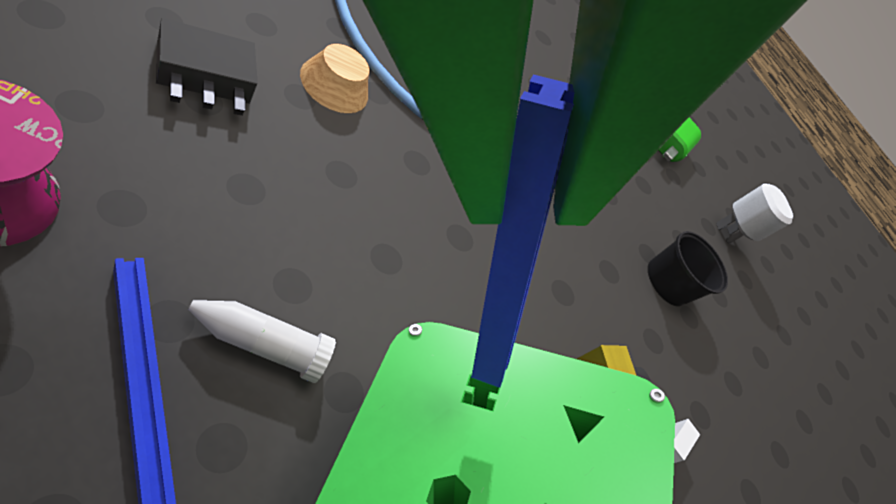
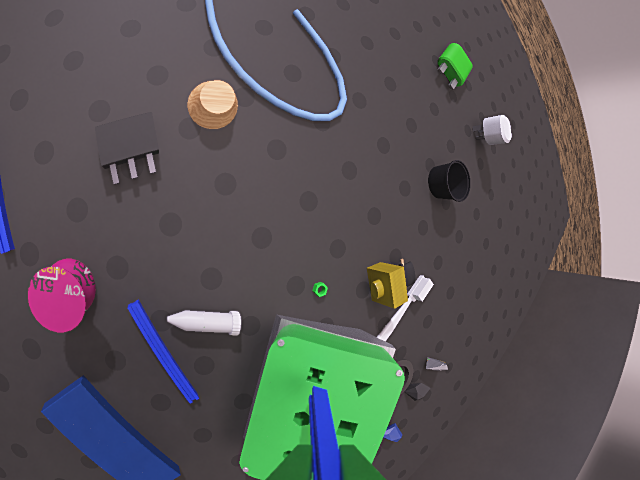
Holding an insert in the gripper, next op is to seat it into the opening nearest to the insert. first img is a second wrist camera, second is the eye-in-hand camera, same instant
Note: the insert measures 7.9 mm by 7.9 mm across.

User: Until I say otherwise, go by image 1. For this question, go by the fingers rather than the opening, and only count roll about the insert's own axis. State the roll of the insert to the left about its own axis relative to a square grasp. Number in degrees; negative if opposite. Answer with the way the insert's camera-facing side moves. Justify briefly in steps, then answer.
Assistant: Across its tip, its midline runs from (476, 364) to (505, 375)
Square in the fingers, that would run from (475, 369) to (505, 370)
So it's rolled about 19° to the left
So: 19

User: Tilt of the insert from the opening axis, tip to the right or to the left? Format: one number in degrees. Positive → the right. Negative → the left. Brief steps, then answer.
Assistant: Tip at (490, 370)
50 mm back along its center line: (520, 232)
If it were straight, that would be at (509, 228)
The difference has a component of 11.9 px to the right
At about 5.15 px/mm, that's 11.9 / 5.15 = 2.3 mm
Its back end leans asin(2.3 / 50) = 3° that way, so its tip points to the left
So: -3

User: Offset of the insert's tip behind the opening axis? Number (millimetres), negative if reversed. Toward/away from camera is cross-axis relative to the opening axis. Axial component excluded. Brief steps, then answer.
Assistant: Image 1: tip at (490, 370), opening at (481, 392)
Image 2: tip at (317, 393), opening at (315, 376)
Let g be the gap along the axis, d the offset away from image 1's camera, and s the offset to the right in image 1
s ≈ 1.7 mm
In image 1 it looks 5.9 mm out along the axis: 0.51 g + 0.86 d - 0.01 s = 5.9
In image 2 it looks 10.0 mm out along the axis: 0.34 g - 0.93 d + 0.1 s = 10.0
Solving: g = 18.2 mm, d = -3.9 mm
So: -3.9

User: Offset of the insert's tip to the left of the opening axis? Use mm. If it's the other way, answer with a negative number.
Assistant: -1.7
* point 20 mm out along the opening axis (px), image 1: (485, 352)
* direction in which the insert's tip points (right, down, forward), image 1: [-0.07, 0.68, 0.73]
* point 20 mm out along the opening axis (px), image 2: (315, 388)
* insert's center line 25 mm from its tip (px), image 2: (320, 414)
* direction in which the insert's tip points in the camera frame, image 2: [-0.07, 0.07, 1.00]
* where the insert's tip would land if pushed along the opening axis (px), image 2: (317, 382)
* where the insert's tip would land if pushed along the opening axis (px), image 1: (485, 405)

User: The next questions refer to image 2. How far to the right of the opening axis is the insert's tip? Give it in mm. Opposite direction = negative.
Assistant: 1.3
